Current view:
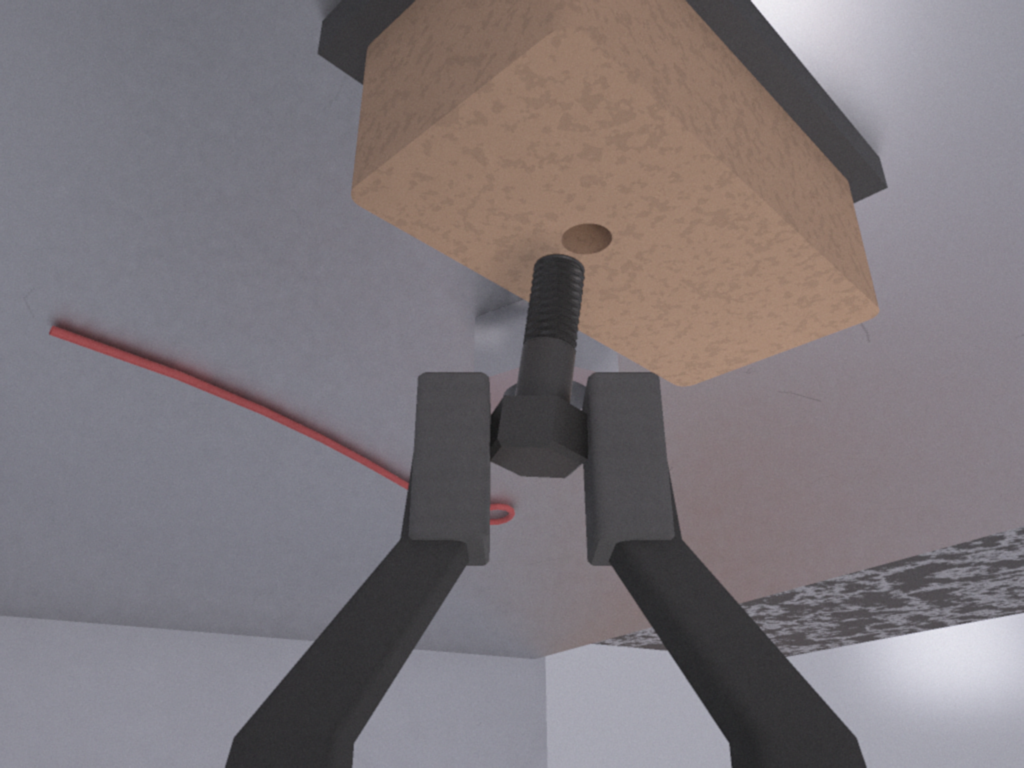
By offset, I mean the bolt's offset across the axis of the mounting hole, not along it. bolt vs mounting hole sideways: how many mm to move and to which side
4.4 mm, right
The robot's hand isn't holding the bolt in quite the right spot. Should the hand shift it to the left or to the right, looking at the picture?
It should shift it to the right.
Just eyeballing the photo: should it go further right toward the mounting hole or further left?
It should go further right.
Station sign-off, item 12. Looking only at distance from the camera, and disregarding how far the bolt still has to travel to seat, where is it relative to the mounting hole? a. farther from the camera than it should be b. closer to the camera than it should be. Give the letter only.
b
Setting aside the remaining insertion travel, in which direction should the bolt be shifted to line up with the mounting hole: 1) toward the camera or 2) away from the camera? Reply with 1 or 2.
2
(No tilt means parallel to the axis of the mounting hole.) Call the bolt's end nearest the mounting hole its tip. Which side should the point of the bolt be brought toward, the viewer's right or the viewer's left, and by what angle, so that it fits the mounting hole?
The viewer's left, 8°
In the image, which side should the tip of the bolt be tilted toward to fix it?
Left
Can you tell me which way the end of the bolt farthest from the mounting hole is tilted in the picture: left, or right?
Left
